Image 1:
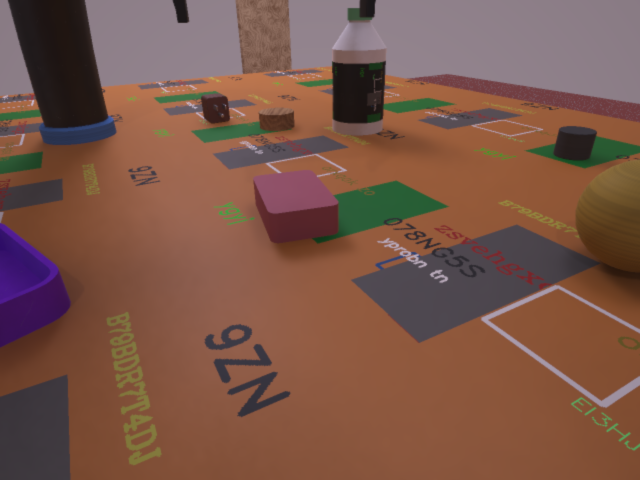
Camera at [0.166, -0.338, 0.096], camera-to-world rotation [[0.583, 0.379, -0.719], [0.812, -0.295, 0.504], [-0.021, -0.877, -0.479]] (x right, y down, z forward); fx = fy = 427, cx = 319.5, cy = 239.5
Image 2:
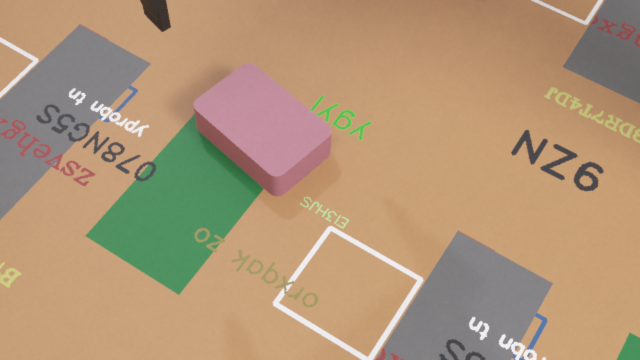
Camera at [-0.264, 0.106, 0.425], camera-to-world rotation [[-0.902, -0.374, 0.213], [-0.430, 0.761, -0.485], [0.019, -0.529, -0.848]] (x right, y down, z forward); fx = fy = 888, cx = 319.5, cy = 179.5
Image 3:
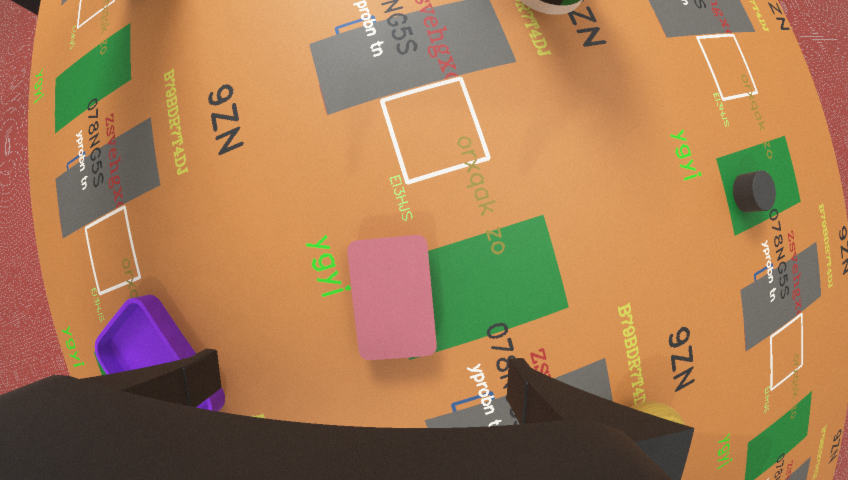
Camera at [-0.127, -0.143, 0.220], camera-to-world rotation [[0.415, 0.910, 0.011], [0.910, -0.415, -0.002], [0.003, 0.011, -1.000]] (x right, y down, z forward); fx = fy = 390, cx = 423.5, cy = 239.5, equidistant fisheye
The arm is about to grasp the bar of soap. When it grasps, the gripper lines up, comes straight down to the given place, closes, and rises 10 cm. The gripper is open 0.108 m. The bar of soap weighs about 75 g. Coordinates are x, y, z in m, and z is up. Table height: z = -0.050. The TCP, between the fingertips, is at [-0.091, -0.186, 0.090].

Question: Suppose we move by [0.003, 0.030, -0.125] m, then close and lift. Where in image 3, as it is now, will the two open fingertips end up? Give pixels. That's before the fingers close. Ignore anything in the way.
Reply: [349, 297] and [510, 297]

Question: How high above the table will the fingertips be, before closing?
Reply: 0.015 m

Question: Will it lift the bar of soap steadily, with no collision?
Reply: Yes

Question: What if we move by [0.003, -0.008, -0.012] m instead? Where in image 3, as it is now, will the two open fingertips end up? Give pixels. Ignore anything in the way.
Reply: [223, 372] and [485, 383]

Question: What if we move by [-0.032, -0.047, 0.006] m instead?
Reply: [107, 334] and [344, 360]

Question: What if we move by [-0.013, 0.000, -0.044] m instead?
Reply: [250, 317] and [477, 322]

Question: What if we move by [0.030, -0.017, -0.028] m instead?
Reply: [250, 417] and [482, 427]
